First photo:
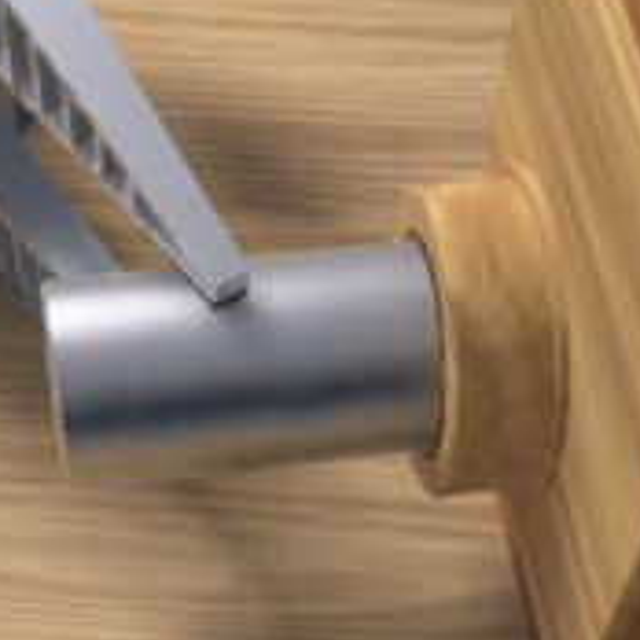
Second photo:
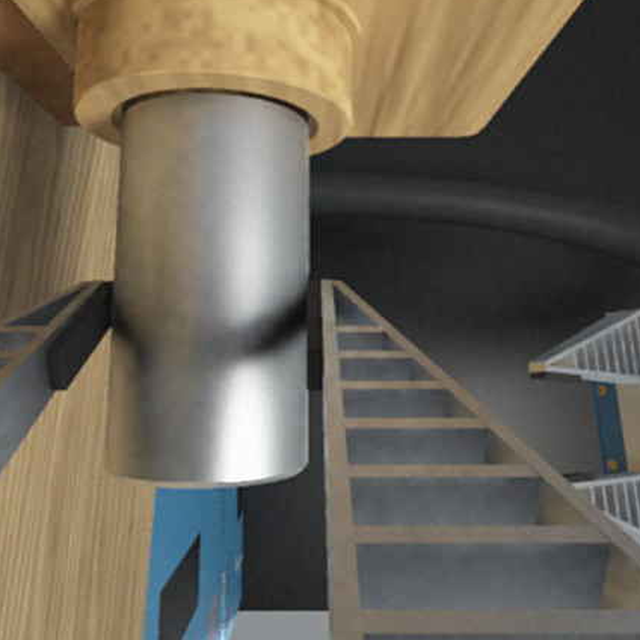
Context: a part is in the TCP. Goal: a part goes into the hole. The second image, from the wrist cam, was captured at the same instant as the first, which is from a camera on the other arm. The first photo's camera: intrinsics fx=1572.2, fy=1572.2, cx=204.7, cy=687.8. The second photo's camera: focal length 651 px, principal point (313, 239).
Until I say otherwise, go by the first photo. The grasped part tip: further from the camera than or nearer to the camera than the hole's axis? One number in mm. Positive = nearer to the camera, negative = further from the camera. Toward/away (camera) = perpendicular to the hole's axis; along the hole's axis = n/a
0

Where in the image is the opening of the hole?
(419, 346)

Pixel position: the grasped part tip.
(418, 346)

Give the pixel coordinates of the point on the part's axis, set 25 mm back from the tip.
(272, 363)

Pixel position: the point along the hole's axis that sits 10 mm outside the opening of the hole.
(361, 352)

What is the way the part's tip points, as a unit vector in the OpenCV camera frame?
[0.99, -0.12, 0.04]

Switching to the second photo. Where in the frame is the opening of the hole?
(216, 127)

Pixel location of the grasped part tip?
(217, 128)

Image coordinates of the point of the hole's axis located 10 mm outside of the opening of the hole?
(215, 178)

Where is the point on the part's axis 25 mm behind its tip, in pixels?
(213, 258)

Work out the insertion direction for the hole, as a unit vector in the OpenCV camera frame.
[0.00, -0.99, 0.16]

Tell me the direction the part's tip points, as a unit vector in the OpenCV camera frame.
[0.00, -0.99, 0.16]

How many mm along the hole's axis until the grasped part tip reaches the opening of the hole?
0 mm

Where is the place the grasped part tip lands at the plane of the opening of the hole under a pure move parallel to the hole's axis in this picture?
(217, 127)

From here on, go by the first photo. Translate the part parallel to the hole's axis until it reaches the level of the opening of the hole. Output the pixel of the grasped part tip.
(419, 346)
